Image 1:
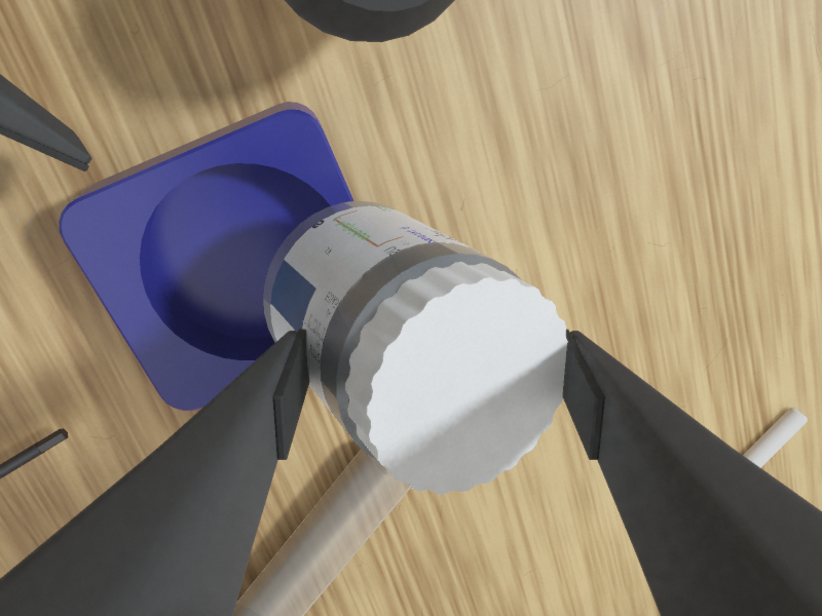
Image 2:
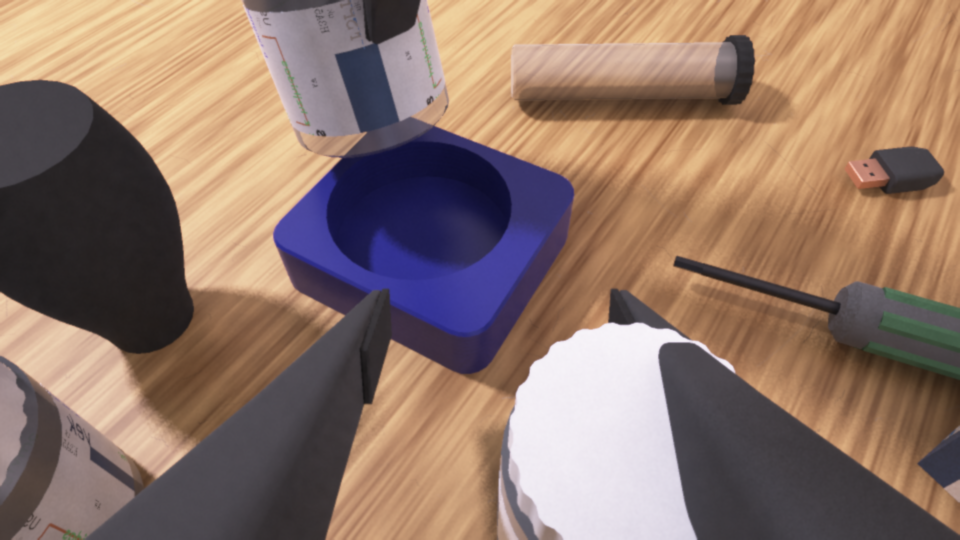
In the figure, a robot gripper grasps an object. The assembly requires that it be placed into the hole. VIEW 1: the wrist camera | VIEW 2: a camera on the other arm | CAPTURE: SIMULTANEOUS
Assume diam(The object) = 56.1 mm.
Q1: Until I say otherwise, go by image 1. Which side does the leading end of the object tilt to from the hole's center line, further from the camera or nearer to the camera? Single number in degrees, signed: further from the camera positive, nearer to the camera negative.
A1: -1

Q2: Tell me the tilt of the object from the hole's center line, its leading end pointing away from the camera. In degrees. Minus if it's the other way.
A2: -1

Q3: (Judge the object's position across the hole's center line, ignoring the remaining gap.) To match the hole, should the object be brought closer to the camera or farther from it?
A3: Closer

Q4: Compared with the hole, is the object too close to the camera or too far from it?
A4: Too far
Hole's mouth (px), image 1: (248, 266)
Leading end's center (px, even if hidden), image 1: (350, 289)
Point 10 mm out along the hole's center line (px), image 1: (246, 276)
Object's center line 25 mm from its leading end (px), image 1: (385, 317)
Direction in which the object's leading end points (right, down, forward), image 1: [-0.45, -0.33, 0.83]
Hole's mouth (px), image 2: (419, 204)
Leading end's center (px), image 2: (374, 119)
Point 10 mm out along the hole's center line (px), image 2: (417, 185)
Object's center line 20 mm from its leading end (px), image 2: (358, 67)
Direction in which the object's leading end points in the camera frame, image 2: [0.18, 0.76, 0.63]
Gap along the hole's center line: 15.9 mm
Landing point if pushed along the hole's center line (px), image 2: (380, 152)
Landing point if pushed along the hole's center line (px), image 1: (346, 273)
